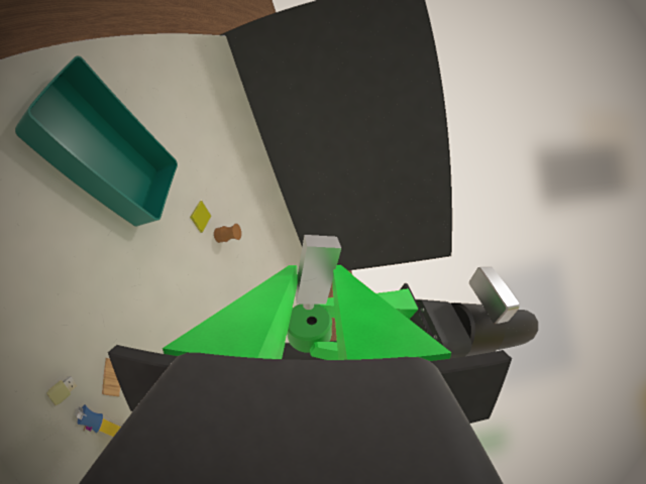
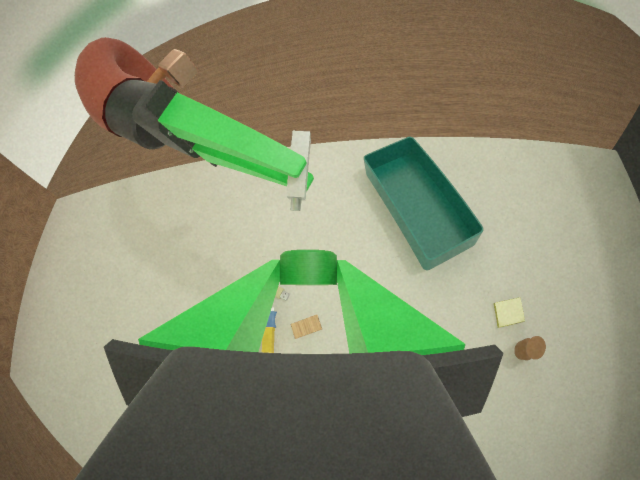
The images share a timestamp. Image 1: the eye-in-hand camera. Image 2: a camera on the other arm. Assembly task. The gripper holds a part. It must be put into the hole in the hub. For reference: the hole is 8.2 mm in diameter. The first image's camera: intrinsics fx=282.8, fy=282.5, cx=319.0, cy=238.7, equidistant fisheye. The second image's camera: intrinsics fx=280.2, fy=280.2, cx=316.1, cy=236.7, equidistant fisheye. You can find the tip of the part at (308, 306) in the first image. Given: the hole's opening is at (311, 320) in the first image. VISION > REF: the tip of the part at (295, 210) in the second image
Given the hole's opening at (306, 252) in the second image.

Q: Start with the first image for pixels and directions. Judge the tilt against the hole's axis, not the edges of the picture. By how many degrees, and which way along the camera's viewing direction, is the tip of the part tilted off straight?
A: 6° toward the camera
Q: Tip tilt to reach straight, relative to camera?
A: 6° away from the camera.
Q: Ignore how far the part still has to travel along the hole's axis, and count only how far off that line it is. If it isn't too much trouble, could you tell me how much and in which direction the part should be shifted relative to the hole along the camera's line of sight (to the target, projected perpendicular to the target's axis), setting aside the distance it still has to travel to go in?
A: 7.8 mm away from the camera
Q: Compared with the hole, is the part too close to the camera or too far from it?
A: Too close
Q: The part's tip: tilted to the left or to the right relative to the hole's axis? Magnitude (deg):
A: 11° left
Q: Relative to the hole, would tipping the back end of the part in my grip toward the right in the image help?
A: No
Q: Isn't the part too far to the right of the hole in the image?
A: No
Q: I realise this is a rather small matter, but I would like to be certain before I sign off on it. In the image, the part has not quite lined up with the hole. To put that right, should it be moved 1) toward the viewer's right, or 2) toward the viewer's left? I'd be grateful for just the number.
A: 1
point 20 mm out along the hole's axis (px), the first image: (310, 304)
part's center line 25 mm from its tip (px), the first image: (314, 278)
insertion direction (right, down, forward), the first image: [0.01, 0.78, 0.63]
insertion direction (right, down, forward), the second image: [0.00, 0.98, -0.18]
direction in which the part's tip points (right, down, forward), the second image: [-0.08, 1.00, 0.02]
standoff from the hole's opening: 2.89 cm
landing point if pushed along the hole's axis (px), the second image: (294, 252)
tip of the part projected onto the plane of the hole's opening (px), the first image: (309, 328)
